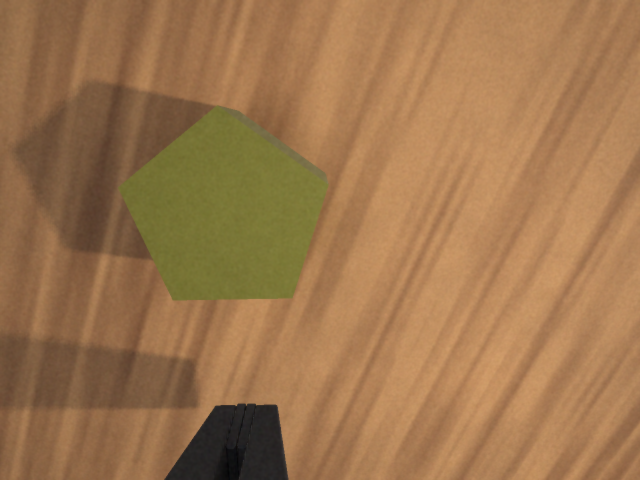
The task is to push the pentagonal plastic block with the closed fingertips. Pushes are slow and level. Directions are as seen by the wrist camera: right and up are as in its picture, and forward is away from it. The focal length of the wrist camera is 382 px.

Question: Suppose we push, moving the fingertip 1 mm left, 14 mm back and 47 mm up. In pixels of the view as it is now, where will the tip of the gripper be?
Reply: [234, 251]

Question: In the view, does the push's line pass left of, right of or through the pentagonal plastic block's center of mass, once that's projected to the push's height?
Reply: Through it

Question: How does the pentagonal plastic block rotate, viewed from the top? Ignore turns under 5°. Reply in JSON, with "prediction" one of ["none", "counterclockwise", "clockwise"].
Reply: {"prediction": "none"}

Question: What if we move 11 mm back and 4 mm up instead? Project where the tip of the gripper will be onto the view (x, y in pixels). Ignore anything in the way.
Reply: [239, 435]
